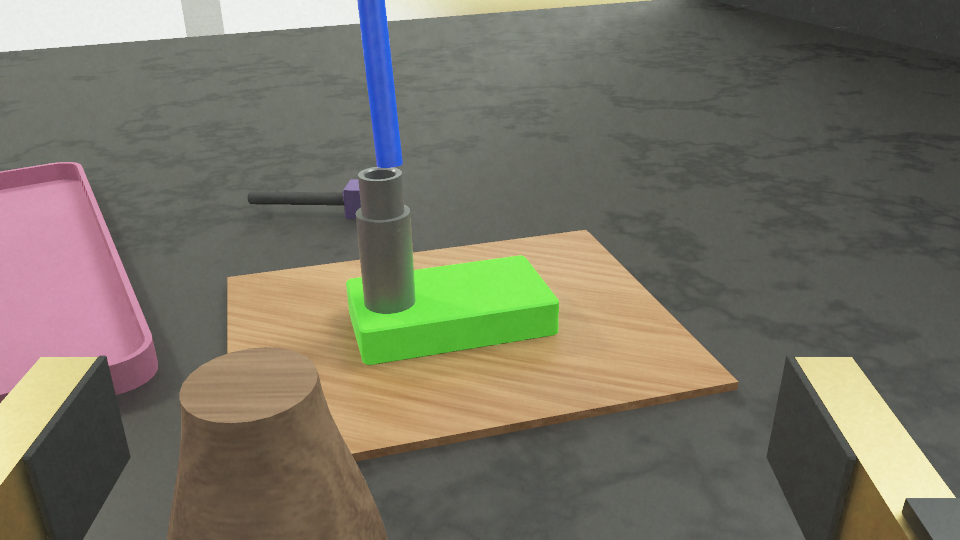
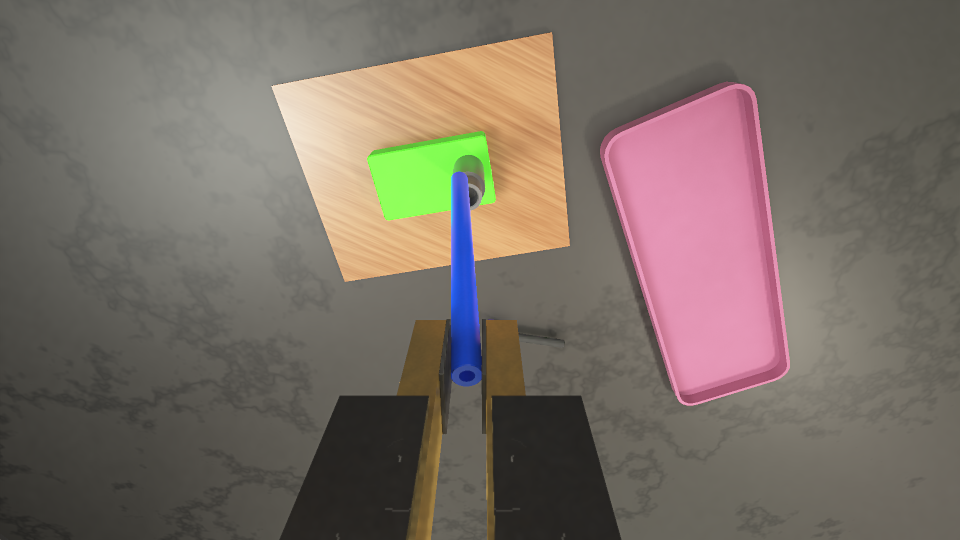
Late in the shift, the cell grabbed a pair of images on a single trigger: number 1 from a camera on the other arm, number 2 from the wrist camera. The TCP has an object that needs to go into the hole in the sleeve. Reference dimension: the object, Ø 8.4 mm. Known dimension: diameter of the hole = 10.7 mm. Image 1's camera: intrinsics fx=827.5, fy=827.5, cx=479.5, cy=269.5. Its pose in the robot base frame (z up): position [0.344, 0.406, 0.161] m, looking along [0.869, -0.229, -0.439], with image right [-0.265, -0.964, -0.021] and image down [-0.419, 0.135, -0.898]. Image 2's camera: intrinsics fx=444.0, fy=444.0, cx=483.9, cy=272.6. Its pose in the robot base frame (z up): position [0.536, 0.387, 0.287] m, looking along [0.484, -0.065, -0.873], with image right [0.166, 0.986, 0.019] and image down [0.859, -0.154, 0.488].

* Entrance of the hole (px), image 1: (380, 173)
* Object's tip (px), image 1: (389, 164)
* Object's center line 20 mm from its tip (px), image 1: (382, 103)
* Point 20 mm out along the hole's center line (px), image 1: (375, 116)
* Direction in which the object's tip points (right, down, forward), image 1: [0.07, 0.93, 0.35]
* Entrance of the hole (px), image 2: (467, 197)
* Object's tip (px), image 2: (459, 179)
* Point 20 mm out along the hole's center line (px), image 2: (467, 211)
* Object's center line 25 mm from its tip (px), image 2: (460, 202)
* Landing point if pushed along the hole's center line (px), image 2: (459, 175)
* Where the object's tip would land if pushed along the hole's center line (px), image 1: (391, 184)
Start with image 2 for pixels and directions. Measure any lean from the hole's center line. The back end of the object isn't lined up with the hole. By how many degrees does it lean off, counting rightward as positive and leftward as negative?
+2.9°
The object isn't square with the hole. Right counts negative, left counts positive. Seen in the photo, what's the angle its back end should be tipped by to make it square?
2.9°
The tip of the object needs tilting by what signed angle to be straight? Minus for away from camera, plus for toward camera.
-5.5°
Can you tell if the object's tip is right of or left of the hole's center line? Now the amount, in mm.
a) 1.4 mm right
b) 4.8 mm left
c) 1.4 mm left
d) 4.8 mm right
b
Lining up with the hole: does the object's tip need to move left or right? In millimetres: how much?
Right, 4.8 mm
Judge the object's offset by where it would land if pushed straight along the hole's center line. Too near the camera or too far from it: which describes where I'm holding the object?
Too near the camera.
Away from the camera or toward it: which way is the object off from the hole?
toward
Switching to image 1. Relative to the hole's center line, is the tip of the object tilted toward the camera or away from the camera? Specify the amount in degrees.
Toward, 5.8°
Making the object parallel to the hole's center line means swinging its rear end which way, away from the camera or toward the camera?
Toward
